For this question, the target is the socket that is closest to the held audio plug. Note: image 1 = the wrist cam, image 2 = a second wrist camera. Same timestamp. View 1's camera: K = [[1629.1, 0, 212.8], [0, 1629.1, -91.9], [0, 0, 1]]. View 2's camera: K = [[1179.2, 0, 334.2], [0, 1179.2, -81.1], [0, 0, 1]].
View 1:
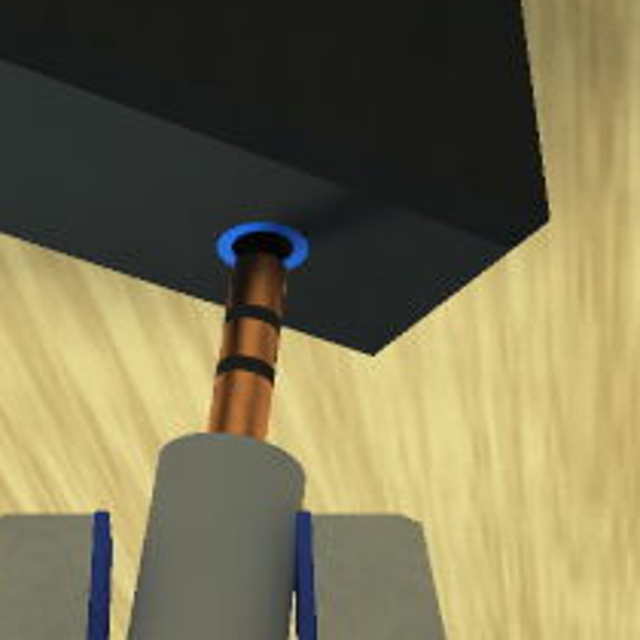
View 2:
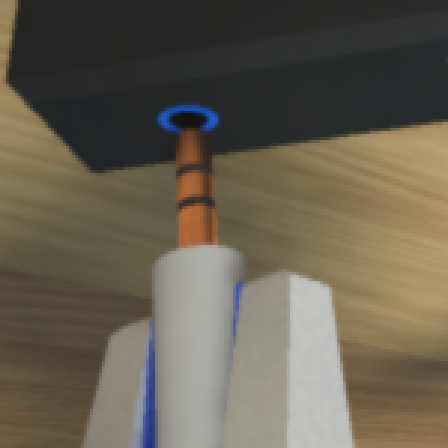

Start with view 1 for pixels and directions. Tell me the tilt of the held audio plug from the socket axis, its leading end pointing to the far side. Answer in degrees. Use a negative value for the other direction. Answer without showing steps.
0.8
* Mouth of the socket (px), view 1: (262, 247)
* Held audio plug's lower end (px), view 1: (261, 261)
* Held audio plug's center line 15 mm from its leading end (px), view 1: (229, 486)
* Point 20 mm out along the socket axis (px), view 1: (258, 557)
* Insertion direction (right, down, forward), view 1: [0.03, -0.71, 0.70]
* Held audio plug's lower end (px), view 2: (192, 134)
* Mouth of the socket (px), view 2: (188, 119)
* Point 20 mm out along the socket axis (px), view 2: (179, 321)
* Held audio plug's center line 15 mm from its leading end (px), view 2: (200, 277)
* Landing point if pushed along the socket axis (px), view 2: (193, 121)
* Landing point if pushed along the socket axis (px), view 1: (261, 242)
